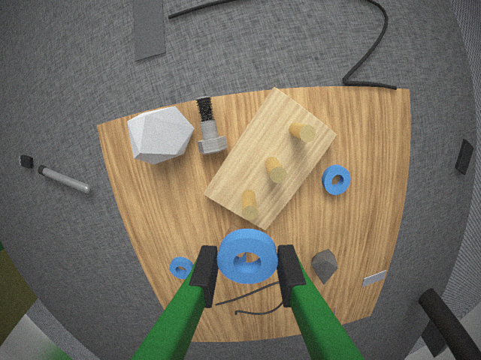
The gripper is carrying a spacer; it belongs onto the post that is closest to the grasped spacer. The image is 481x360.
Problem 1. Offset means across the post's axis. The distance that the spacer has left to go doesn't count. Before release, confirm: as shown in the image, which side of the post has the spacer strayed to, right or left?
Left

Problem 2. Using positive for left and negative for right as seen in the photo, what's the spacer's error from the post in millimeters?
+3.2 mm

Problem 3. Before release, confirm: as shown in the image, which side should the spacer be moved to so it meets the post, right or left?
Right

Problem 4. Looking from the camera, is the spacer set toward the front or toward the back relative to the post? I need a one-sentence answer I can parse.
It is set toward the front.

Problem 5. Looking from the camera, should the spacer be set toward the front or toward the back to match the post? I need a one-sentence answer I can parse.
It should be set toward the back.
